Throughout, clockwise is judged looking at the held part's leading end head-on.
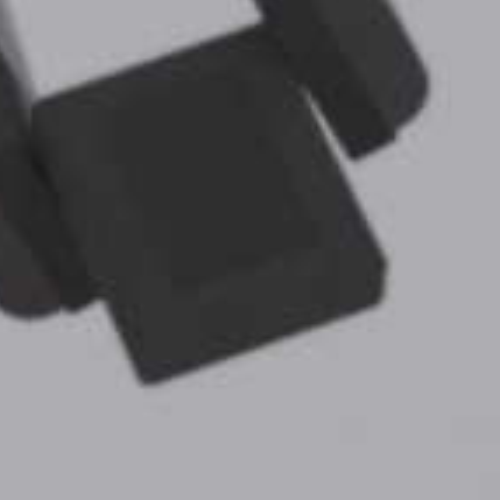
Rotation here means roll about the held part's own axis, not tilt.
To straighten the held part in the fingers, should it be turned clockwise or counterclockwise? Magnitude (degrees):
counterclockwise, 18 degrees
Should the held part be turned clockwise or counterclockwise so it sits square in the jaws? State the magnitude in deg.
counterclockwise, 18 degrees
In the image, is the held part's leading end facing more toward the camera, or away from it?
toward
